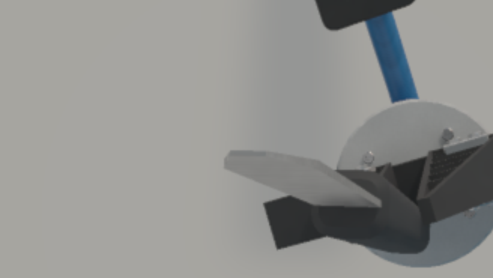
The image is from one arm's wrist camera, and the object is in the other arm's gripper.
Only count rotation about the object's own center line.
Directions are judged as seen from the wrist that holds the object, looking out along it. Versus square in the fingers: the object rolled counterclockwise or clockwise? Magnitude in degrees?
Counterclockwise, 17.1 deg
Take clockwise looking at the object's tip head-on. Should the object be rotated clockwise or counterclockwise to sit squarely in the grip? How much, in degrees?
Counterclockwise, 17.1 deg
